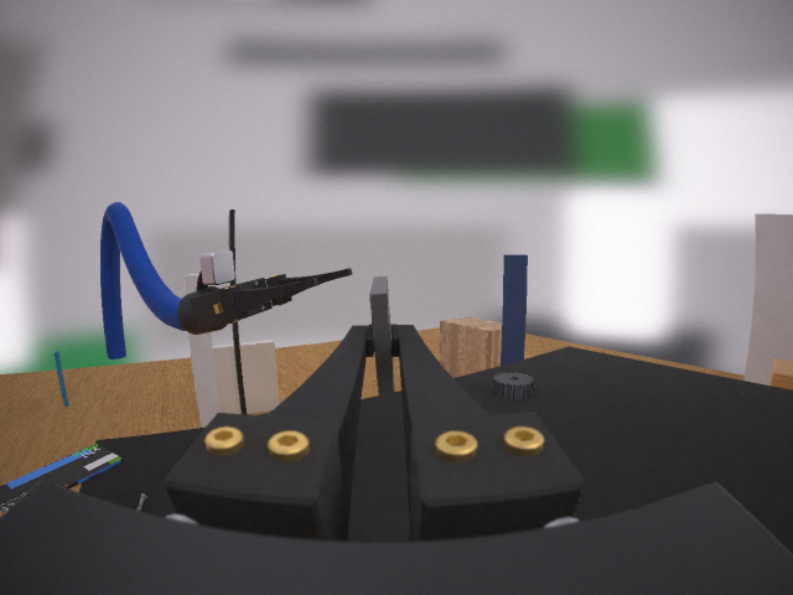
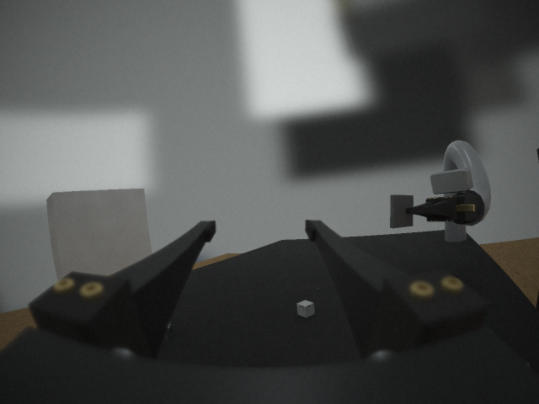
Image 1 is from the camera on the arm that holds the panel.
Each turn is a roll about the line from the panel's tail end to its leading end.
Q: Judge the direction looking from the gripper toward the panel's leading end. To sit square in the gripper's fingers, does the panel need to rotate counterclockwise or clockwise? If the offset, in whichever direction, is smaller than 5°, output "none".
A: none
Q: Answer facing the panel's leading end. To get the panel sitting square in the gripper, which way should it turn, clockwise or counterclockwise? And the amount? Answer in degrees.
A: Counterclockwise, 4°
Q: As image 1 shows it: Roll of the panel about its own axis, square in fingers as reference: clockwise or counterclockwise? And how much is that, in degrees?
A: Counterclockwise, 4°
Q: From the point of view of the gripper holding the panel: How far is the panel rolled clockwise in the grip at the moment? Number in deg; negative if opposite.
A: -4
